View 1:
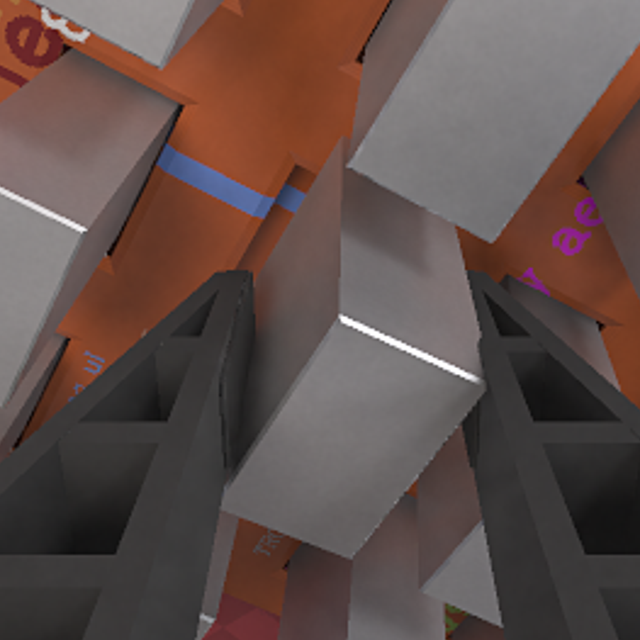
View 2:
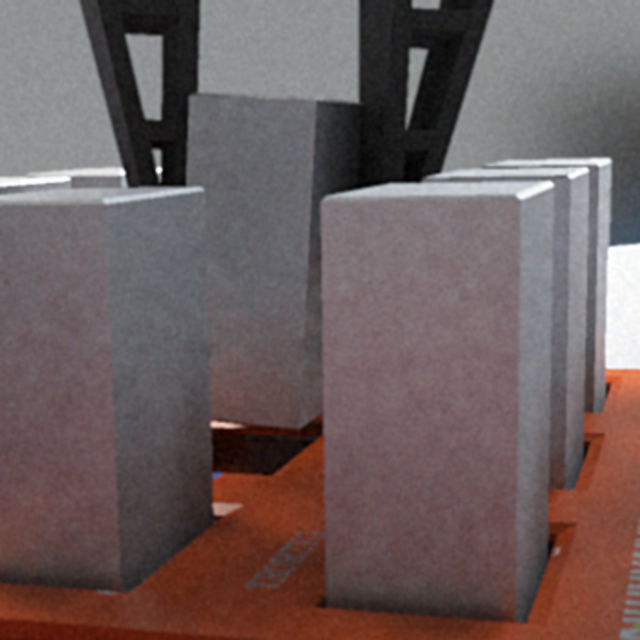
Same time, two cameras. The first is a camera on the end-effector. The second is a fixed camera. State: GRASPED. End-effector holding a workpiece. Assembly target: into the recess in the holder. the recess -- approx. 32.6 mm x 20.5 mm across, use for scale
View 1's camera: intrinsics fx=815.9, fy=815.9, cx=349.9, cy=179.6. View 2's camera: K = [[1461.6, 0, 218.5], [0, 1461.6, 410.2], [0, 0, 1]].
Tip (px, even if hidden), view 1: (346, 235)
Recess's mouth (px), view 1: (304, 269)
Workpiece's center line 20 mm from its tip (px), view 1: (346, 308)
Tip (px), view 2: (267, 407)
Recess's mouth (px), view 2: (232, 444)
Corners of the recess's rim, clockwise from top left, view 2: (127, 465), (202, 420), (326, 425), (268, 472)
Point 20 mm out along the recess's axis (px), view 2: (229, 309)
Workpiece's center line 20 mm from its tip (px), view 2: (274, 277)
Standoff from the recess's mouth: 3.5 mm
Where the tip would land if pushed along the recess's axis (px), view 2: (268, 429)
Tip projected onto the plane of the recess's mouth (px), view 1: (348, 225)
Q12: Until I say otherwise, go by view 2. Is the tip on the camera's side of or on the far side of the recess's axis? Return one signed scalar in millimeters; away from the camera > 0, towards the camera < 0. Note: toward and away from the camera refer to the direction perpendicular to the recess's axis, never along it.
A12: 10.1
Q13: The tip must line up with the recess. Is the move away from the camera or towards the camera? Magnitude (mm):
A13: 10.1 mm towards
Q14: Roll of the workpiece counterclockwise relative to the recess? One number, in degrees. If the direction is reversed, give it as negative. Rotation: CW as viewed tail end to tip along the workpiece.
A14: -0.4
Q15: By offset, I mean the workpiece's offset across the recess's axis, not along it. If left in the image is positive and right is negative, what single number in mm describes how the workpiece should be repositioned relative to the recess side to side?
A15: +5.4 mm
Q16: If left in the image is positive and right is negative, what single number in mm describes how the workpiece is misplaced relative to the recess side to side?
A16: -5.4 mm
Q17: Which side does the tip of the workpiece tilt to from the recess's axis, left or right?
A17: Left
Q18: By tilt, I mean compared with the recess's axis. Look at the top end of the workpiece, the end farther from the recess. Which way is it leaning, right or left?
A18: Right
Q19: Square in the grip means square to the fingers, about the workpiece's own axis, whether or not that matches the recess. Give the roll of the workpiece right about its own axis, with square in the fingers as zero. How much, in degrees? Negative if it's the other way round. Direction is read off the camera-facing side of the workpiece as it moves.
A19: -29.1
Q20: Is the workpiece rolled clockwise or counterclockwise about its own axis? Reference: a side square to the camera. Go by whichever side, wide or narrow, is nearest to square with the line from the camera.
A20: Clockwise
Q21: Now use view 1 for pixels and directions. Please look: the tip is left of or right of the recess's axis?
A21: Right
